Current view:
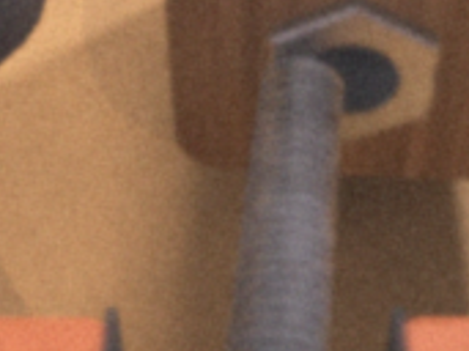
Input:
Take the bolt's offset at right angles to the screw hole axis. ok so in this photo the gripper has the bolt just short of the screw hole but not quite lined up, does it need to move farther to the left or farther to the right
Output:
farther to the right
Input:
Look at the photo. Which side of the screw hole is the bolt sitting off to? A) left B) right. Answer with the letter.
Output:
A
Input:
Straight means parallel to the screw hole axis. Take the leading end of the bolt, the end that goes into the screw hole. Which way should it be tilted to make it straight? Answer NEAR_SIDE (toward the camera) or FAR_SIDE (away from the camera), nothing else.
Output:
FAR_SIDE
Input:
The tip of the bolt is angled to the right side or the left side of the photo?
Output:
It is angled to the right side.
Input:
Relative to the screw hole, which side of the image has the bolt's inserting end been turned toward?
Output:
Right
